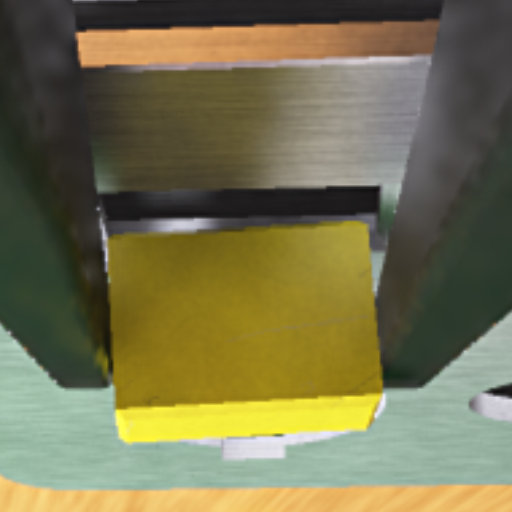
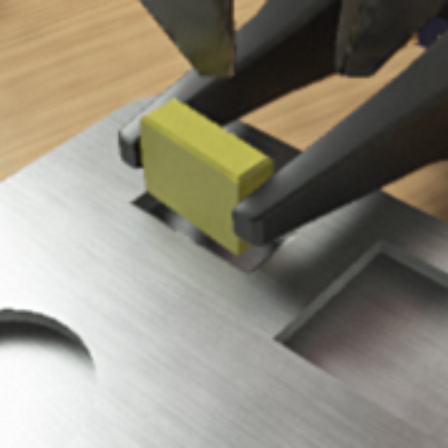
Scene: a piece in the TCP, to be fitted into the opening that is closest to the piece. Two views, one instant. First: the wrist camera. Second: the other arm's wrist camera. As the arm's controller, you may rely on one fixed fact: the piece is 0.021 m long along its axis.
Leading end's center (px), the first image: (235, 243)
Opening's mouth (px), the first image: (239, 223)
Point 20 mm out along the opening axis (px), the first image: (240, 395)
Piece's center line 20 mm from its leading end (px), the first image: (247, 414)
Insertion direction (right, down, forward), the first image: [0.00, -0.98, 0.21]
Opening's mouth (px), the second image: (211, 217)
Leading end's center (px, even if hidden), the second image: (205, 213)
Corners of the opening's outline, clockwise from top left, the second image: (140, 202), (179, 174), (286, 234), (247, 266)
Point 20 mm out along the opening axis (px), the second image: (205, 143)
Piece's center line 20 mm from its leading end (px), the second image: (204, 140)
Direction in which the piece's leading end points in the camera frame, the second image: [-0.02, 0.73, 0.68]
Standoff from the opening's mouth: 2 mm
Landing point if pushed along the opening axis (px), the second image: (206, 219)
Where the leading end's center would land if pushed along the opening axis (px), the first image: (235, 228)
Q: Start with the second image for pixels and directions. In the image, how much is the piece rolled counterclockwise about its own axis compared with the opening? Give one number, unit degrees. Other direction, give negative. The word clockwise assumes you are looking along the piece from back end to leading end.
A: -3
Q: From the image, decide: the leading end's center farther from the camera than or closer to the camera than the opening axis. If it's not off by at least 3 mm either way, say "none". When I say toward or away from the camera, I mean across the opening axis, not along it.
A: none
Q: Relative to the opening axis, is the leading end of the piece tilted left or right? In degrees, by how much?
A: Left, 2°
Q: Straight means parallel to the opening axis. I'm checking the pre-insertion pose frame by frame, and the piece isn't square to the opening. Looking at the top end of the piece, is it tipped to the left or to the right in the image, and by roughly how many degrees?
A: To the right, about 2°
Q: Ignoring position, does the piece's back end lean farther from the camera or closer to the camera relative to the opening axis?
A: Closer
